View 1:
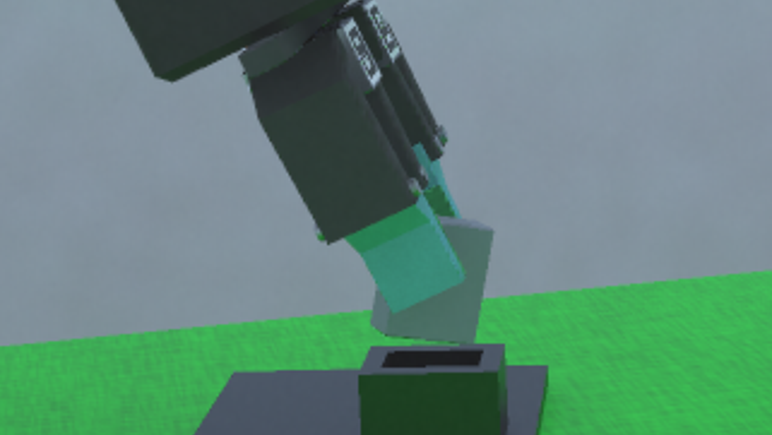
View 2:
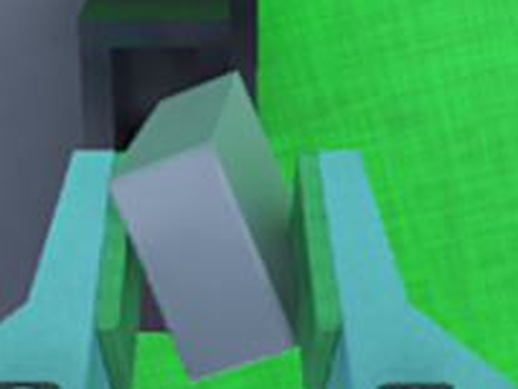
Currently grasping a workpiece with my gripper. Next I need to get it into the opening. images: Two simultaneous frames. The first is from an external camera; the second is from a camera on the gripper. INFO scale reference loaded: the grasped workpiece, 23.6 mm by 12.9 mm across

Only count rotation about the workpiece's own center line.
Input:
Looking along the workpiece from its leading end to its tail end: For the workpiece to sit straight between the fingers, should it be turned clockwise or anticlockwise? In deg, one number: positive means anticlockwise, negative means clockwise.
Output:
+23

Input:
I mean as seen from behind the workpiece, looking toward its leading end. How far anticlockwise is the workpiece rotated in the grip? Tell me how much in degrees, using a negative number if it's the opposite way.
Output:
+23

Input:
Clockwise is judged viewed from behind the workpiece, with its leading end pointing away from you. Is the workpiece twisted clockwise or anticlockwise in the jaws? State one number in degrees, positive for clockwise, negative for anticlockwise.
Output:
-23
